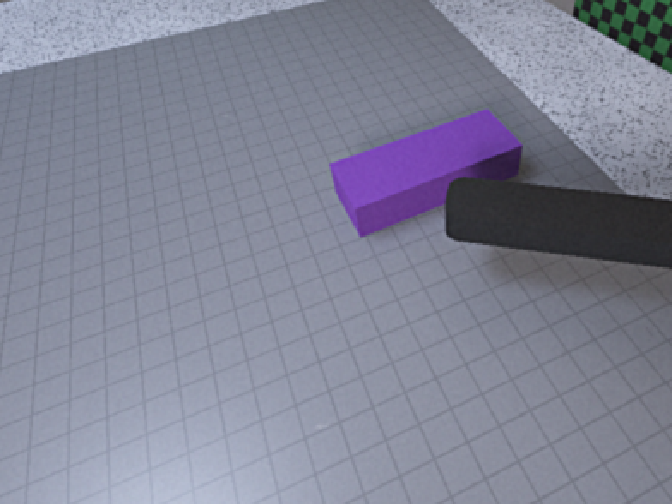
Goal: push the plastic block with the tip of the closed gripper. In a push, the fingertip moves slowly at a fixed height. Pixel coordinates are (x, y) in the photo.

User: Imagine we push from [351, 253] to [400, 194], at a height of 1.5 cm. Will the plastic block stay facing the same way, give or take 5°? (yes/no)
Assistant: no
